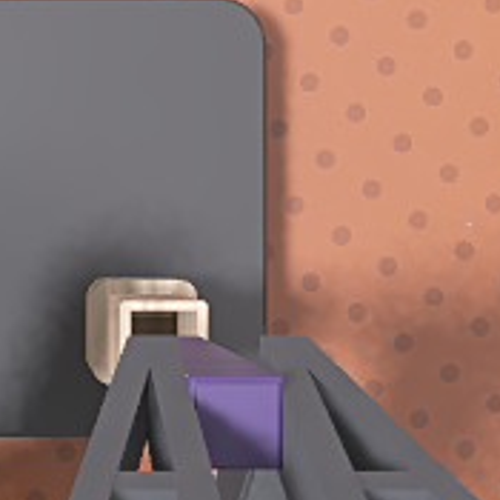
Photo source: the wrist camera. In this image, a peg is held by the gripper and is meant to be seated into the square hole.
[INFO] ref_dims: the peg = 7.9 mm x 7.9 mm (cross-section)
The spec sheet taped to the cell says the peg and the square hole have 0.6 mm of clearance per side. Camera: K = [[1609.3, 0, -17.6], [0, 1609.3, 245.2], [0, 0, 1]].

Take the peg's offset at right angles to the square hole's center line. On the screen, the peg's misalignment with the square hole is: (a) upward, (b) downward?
(b) downward

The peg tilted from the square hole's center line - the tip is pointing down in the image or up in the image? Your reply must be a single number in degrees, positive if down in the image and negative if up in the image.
0

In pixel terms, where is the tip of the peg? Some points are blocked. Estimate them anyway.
(163, 367)

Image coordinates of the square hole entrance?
(163, 344)

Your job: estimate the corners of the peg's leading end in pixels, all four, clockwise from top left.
(134, 339), (191, 339), (191, 396), (134, 396)

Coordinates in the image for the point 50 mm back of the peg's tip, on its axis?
(226, 415)

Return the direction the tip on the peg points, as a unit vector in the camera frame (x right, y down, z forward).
[0.00, -0.01, 1.00]

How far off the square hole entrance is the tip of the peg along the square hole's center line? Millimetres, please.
Hard to tell when looking along the axis: probably 16 to 39 mm. A look from the side would help.

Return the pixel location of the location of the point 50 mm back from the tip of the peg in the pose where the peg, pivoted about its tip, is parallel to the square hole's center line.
(226, 415)

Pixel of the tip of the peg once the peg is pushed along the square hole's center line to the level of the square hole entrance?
(144, 353)
